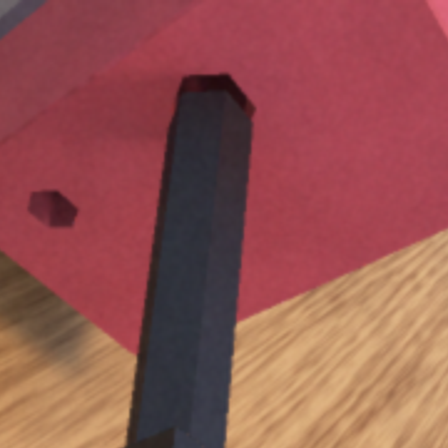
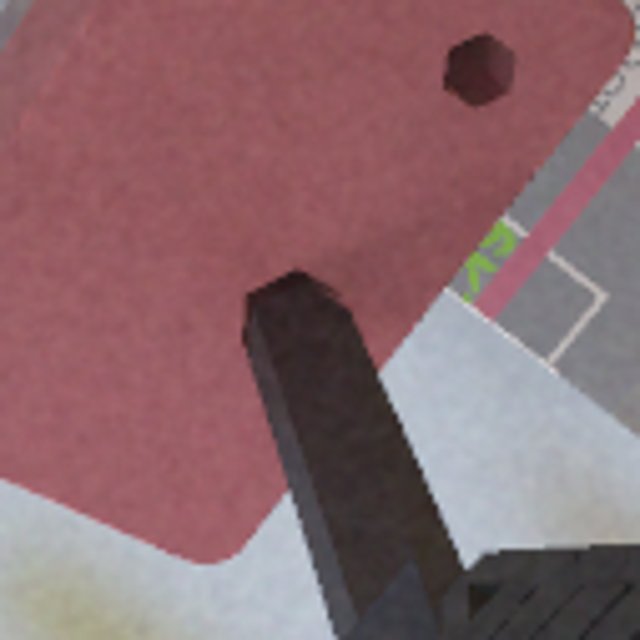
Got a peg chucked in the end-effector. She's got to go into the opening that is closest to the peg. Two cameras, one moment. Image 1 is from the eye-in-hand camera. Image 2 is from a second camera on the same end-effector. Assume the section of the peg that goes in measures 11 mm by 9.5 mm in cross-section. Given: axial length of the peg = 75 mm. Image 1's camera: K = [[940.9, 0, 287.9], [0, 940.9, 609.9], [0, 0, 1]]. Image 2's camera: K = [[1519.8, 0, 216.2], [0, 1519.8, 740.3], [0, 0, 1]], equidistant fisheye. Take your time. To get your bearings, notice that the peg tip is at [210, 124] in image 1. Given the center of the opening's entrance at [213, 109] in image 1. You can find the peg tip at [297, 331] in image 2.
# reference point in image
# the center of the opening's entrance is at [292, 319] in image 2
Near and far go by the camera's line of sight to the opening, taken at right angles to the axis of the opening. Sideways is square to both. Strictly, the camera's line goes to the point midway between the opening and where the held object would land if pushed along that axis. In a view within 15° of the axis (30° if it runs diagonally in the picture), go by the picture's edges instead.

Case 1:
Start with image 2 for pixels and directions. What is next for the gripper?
It's lined up and straight, so slide it straight in.
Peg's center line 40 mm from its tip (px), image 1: [181, 384]
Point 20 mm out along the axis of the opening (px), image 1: [194, 227]
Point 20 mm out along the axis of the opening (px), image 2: [338, 420]
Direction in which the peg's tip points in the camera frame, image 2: [-0.13, -0.67, 0.73]
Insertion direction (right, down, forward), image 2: [-0.17, -0.67, 0.73]
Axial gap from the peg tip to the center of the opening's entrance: 3 mm
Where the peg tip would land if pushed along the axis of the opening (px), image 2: [292, 319]
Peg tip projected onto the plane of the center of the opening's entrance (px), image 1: [213, 109]
